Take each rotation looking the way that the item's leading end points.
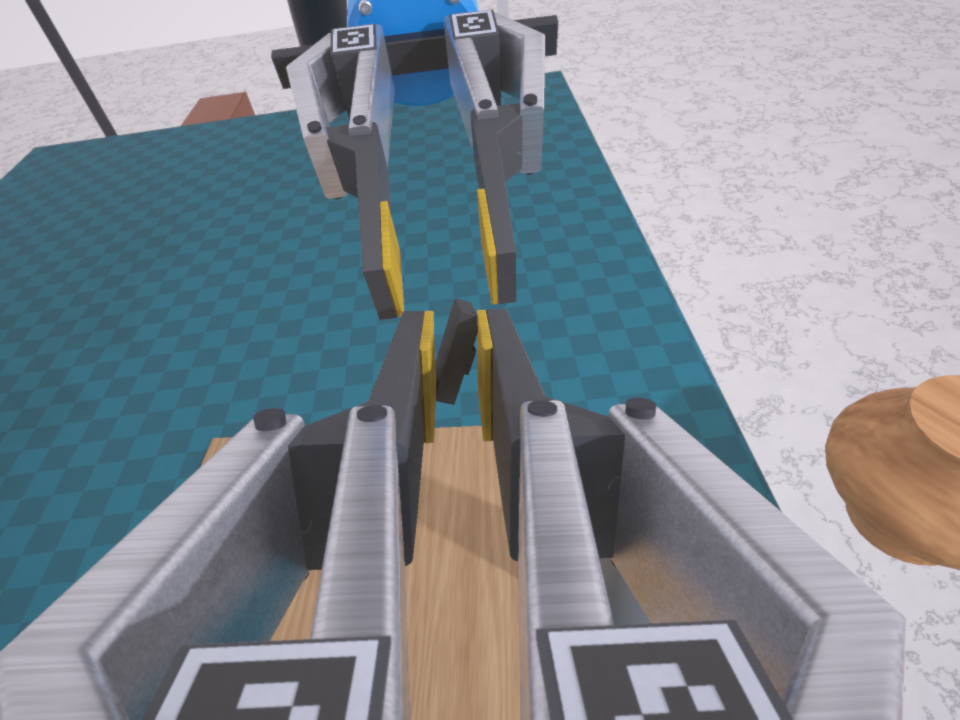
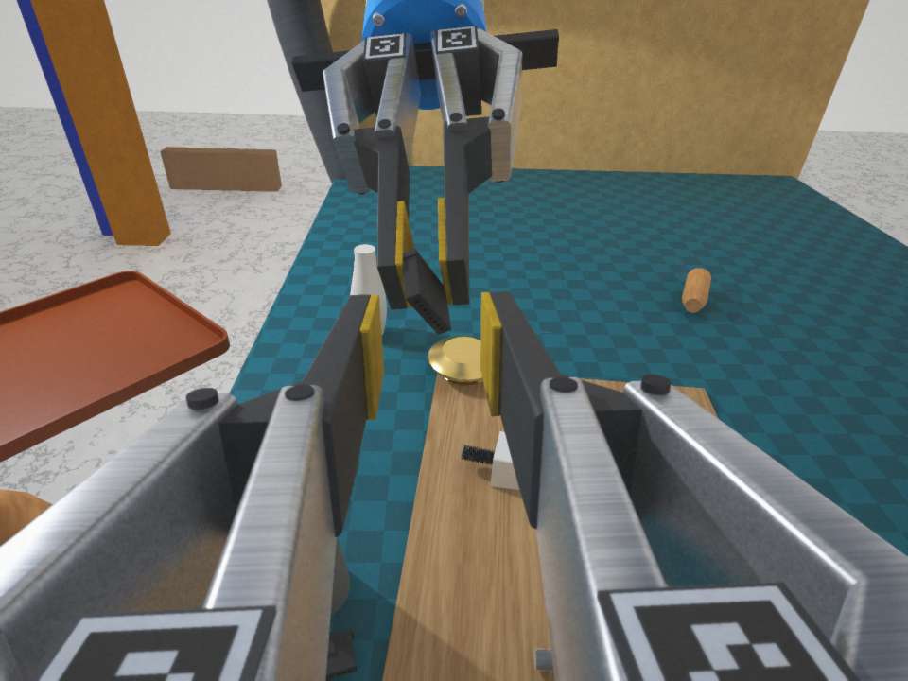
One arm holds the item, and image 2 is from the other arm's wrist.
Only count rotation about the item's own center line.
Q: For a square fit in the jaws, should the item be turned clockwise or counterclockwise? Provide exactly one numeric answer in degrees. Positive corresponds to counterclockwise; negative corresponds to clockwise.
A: 18.1
